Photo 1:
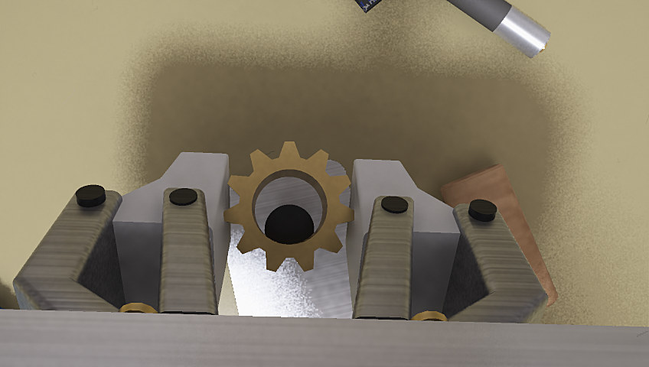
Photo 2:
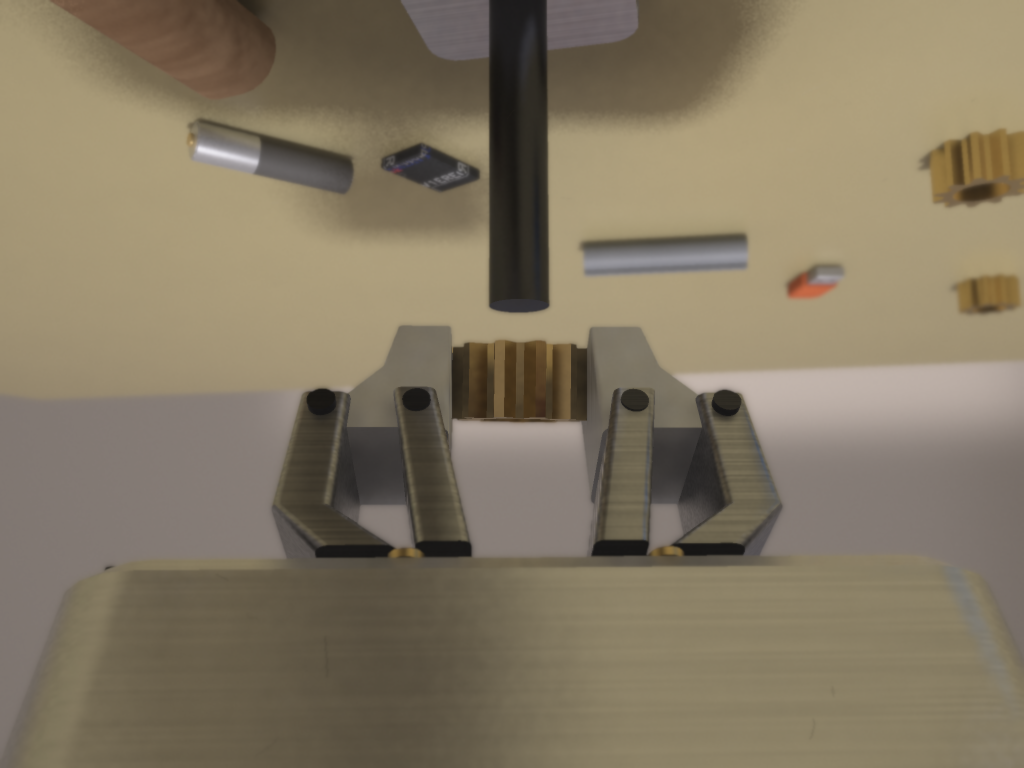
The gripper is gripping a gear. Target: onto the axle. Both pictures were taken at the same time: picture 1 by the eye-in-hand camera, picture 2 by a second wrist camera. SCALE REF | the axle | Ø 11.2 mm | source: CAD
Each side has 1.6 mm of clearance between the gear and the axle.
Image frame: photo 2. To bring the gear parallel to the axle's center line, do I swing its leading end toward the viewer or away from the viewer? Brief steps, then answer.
If it were straight, the gear would be seen about 80° from end-on
It's seen about 82° from end-on
Its tail end leans 82 - 80 = 2° away from the viewer, so its leading end points toward the viewer
Answer: away
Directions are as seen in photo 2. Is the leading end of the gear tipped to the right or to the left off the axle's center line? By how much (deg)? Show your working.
Leading end at (519, 349)
10 mm back along its center line: (519, 402)
If it were straight, that would be at (520, 402)
The difference has a component of 0.8 px to the left
At about 5.36 px/mm, that's 0.8 / 5.36 = 0.1 mm
Its tail end leans asin(0.1 / 10) = 1° that way, so its leading end points to the right
Answer: right, 1°
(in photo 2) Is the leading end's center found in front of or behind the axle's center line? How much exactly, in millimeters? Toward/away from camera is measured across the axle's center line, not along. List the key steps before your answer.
Leading end at (519, 349), axle at (519, 306)
Gap along the axis ≈ 7.2 mm
Pushed straight on, it lands at (519, 311)
Its miss has a component of 5.2 px away from the viewer
Scale that way ≈ 1.23 px/mm
Offset = 5.2 / 1.23 = 4.2 mm
Answer: behind, 4.2 mm
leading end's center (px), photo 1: (288, 210)
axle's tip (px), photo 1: (289, 229)
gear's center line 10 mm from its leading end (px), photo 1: (289, 207)
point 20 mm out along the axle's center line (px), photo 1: (289, 232)
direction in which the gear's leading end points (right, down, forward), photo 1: [-0.06, 0.10, 0.99]
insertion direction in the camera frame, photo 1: [-0.05, 0.05, 1.00]
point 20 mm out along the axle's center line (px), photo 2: (519, 414)
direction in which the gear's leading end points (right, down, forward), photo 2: [0.01, -1.00, 0.09]
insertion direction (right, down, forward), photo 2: [0.00, -0.99, 0.14]
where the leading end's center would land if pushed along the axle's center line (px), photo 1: (288, 210)
